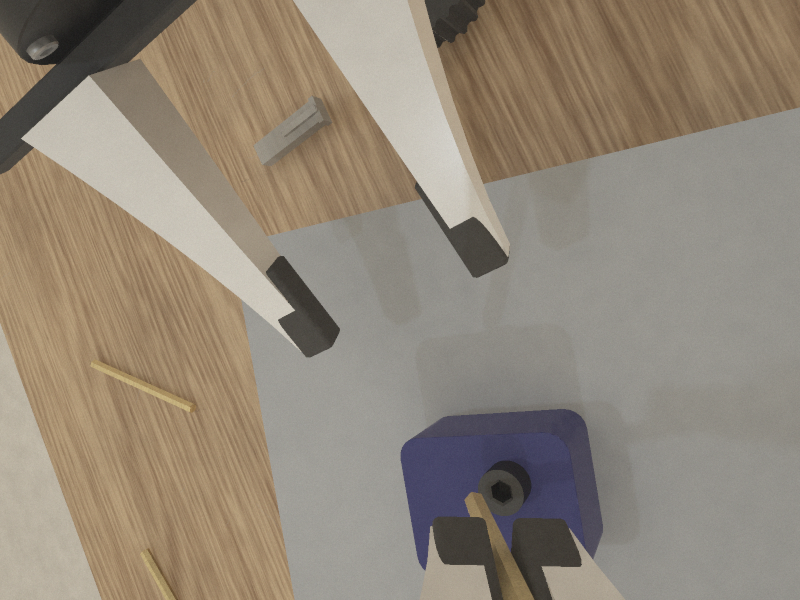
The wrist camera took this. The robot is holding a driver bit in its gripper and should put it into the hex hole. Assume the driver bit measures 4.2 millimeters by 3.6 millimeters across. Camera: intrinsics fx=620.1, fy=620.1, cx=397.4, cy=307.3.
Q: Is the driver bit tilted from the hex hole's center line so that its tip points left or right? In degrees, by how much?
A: left, 26°
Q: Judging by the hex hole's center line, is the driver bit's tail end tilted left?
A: no
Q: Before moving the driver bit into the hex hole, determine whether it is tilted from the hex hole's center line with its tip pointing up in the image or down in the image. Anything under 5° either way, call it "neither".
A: down
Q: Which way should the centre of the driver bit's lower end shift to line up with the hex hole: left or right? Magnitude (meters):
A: right, 0.0038 m
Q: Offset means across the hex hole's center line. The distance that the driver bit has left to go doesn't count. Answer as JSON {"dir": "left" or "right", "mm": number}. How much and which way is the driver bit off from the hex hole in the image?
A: {"dir": "left", "mm": 3.8}
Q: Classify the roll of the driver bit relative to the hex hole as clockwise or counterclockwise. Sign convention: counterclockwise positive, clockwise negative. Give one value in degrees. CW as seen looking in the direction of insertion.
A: 10
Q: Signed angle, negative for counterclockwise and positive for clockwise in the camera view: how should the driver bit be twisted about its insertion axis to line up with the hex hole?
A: 10°
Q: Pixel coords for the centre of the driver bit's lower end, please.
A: [474, 501]
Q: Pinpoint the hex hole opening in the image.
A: [500, 492]
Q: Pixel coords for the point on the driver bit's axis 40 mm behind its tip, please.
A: [509, 581]
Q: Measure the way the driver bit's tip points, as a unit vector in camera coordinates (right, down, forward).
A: [0.01, 0.04, 1.00]
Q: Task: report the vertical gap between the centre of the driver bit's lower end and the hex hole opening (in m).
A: 0.0047 m
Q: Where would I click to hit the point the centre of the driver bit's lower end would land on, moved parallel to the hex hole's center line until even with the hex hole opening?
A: [482, 492]
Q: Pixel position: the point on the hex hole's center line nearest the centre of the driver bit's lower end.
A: [493, 501]
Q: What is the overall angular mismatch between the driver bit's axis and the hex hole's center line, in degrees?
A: 28°
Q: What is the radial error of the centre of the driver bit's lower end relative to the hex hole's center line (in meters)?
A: 0.0039 m
